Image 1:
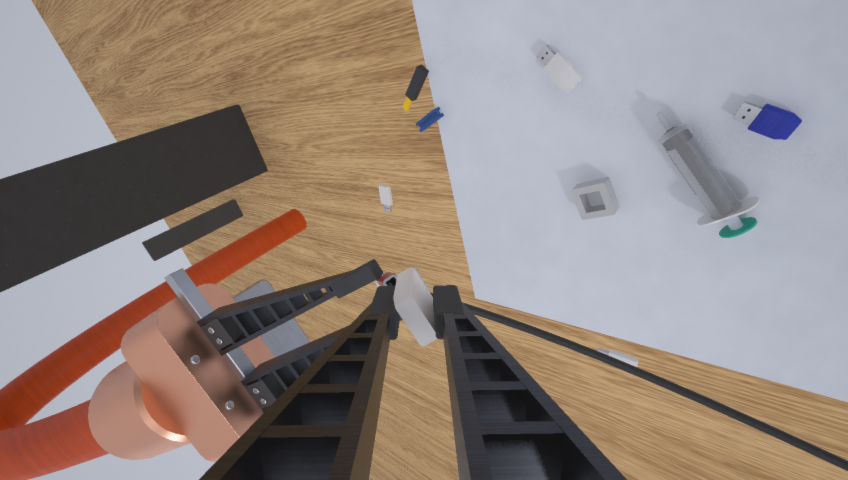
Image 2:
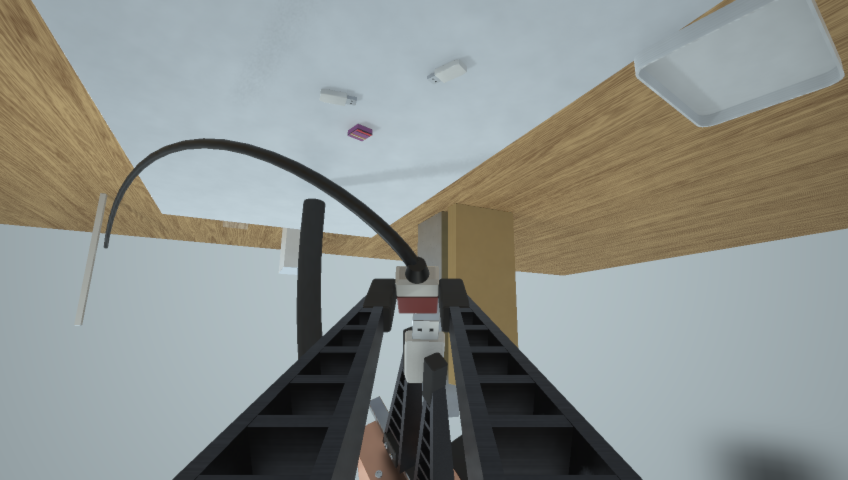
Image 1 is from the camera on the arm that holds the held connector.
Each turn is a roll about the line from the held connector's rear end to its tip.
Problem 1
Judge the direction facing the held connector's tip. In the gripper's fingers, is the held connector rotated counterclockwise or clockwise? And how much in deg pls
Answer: clockwise, 31 degrees
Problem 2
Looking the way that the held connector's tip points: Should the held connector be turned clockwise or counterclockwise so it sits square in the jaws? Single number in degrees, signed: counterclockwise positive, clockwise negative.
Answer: -31
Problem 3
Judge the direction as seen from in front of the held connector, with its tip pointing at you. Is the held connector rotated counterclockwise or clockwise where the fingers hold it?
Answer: clockwise
